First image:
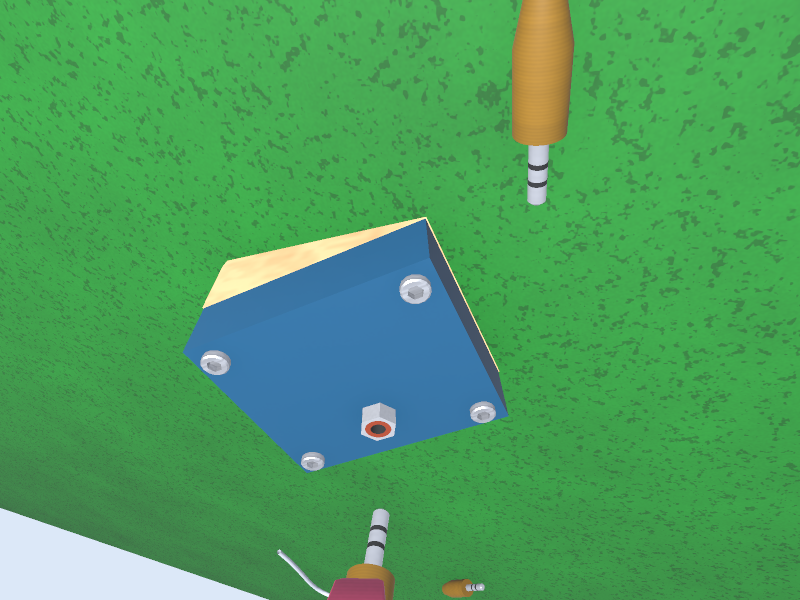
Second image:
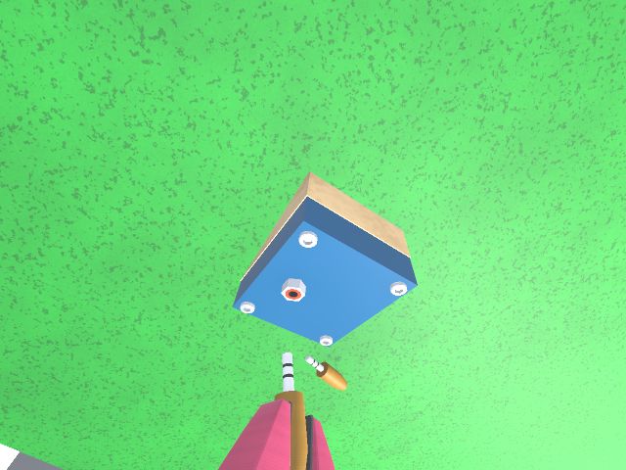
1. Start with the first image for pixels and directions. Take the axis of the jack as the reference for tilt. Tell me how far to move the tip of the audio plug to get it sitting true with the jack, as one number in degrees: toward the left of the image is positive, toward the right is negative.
7.3°
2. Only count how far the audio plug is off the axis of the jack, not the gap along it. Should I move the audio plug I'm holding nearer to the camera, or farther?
I should move it farther.
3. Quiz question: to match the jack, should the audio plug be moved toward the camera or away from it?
Away from it
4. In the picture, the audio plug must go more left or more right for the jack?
More left
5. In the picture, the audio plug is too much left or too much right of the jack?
Too much right
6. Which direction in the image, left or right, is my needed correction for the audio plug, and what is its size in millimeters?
Left, 1.2 mm
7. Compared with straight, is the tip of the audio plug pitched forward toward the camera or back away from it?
The tip is pitched back away from the camera.
